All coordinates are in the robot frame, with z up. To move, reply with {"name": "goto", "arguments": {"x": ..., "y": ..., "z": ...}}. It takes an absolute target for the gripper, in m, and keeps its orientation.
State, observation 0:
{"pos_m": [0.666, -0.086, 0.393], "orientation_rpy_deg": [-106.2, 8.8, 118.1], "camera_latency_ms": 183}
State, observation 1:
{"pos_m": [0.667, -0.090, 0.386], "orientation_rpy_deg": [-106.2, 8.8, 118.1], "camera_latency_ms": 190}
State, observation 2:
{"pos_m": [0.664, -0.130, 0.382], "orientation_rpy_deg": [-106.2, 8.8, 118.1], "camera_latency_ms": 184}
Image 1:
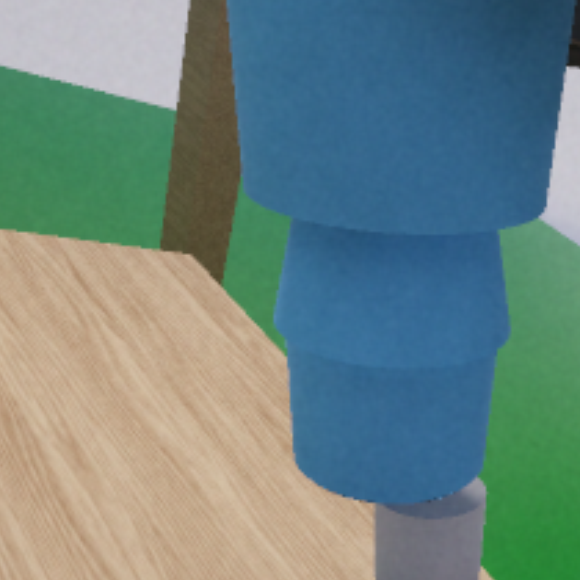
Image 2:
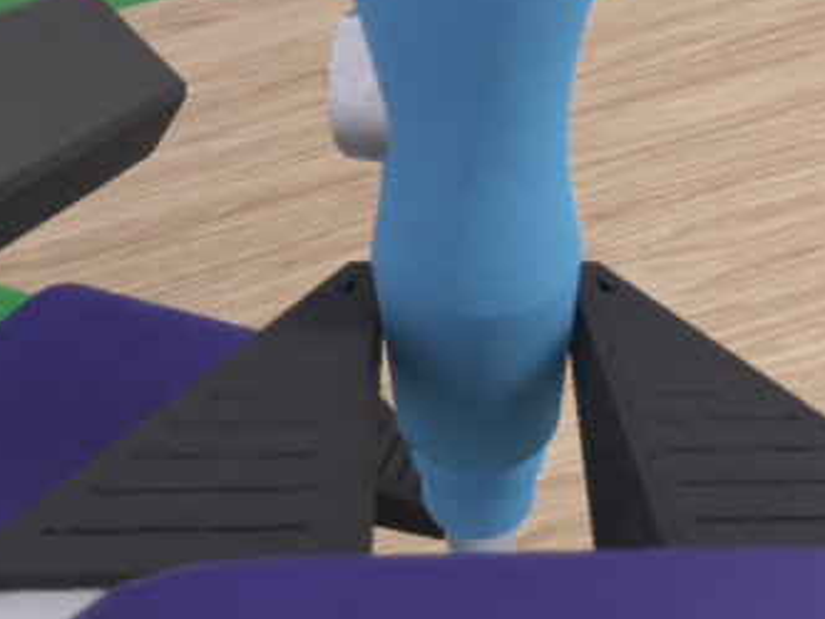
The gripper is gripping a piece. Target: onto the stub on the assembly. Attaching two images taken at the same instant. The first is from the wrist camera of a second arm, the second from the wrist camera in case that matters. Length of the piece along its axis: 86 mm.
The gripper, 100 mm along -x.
{"name": "goto", "arguments": {"x": 0.564, "y": -0.130, "z": 0.382}}
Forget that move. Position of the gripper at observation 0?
[0.666, -0.086, 0.393]
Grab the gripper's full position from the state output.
[0.664, -0.130, 0.382]
